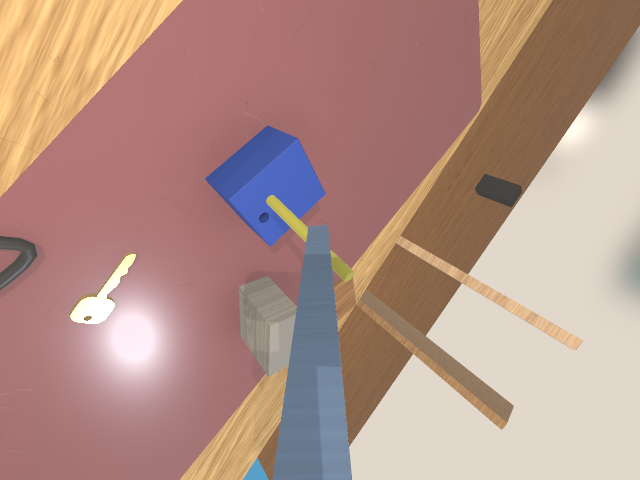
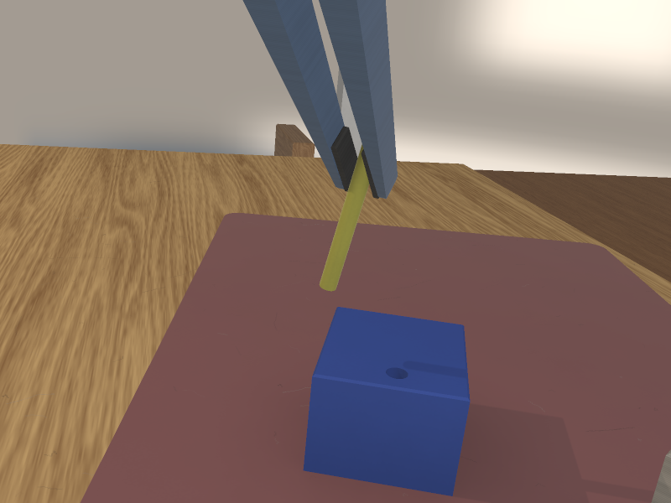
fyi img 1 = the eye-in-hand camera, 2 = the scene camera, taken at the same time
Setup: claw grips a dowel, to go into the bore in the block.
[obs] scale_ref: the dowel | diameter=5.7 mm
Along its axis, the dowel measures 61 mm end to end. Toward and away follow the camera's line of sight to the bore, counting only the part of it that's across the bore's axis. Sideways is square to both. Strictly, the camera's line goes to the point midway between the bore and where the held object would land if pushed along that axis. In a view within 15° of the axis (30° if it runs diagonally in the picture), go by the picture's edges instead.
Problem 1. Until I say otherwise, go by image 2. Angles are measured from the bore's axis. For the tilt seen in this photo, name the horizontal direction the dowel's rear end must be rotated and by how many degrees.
Left, 10.7°
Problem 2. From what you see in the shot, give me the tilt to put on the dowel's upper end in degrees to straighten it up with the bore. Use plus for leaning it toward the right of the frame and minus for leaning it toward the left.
-10.7°
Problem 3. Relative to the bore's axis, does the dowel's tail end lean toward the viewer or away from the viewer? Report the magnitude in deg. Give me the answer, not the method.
Toward, 4.4°
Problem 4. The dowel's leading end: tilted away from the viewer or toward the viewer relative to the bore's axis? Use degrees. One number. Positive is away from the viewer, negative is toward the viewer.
+4.4
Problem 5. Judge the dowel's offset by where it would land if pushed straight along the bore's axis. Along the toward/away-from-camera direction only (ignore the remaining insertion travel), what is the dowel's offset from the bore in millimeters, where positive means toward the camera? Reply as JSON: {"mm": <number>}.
{"mm": -7}
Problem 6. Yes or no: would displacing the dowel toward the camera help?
Yes
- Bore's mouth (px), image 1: (264, 217)
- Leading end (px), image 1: (270, 199)
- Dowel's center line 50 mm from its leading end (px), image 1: (333, 260)
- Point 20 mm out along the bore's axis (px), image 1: (281, 231)
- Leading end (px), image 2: (327, 286)
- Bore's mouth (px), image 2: (397, 373)
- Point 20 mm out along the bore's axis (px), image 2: (404, 317)
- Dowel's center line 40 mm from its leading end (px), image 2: (362, 173)
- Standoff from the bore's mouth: 25 mm
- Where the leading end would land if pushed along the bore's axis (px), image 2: (321, 353)
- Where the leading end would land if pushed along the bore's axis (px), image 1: (248, 183)
